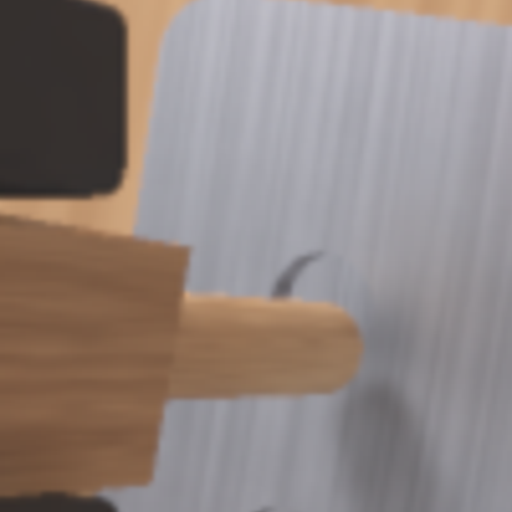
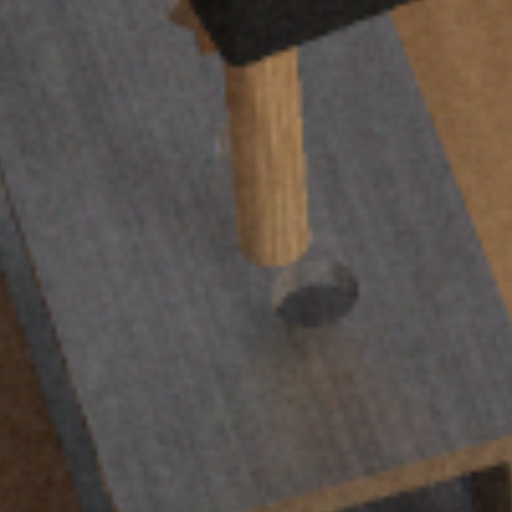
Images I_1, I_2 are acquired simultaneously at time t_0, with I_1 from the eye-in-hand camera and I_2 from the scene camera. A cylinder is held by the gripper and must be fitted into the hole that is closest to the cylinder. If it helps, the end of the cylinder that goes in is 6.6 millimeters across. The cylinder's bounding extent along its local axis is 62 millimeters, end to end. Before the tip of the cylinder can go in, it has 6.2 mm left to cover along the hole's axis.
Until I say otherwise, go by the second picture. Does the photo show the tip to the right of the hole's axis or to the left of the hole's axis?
Left
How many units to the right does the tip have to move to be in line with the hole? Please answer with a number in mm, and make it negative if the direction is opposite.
3
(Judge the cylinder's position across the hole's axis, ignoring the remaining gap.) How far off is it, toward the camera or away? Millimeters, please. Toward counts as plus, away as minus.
-2 mm
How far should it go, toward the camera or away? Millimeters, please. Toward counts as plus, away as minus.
+2 mm
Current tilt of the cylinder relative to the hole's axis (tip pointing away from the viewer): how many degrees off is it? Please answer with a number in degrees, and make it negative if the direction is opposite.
1
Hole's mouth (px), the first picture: (321, 307)
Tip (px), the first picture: (321, 348)
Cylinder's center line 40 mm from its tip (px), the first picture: (45, 344)
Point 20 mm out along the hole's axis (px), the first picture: (213, 310)
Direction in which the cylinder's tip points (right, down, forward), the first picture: [0.57, 0.03, 0.82]
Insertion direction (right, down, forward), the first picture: [0.55, -0.01, 0.83]
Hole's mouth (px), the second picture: (314, 292)
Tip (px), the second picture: (273, 241)
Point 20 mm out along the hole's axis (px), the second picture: (298, 158)
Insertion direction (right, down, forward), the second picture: [-0.07, 0.67, 0.74]
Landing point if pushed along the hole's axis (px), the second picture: (278, 282)
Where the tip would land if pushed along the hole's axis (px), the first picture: (350, 345)
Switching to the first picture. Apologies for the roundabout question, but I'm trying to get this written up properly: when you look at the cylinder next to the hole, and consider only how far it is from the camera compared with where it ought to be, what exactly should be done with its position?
Move it farther from the camera
